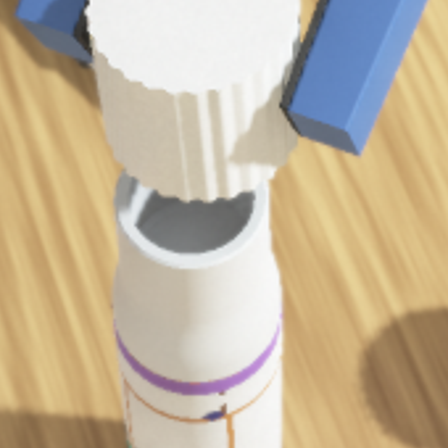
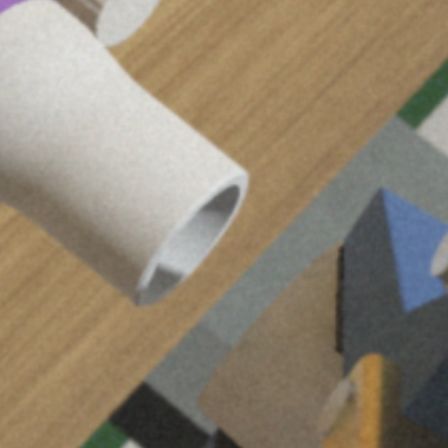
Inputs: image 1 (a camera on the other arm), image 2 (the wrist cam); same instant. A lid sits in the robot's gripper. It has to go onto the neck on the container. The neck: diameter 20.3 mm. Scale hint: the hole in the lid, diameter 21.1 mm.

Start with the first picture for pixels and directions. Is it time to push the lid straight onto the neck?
Not yet. Swing the lid's back end 2.0° right, pivoting on its leading end. Move the lid 2 mm left and 4 mm to the near side. Then push it straight on.
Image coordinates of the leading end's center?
[204, 115]
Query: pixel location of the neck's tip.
[191, 197]
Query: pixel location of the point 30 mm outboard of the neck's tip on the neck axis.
[184, 75]
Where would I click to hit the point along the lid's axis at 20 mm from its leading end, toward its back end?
[194, 25]
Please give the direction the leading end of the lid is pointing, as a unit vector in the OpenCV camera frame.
[0.02, 0.63, 0.78]
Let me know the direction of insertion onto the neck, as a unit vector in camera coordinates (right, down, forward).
[-0.01, 0.61, 0.80]
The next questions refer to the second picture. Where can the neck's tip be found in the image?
[194, 241]
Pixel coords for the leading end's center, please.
[273, 323]
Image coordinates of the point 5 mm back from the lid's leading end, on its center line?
[306, 353]
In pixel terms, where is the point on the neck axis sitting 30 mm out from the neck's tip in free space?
[393, 402]
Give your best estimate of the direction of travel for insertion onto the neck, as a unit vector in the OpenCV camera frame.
[-0.78, -0.63, 0.06]
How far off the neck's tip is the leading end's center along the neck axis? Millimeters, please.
14 mm
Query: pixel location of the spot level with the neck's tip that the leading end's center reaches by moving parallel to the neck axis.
[179, 247]
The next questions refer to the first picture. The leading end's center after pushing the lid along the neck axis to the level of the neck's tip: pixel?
[206, 170]
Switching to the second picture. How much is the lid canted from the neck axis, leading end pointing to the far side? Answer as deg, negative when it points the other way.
-0.3
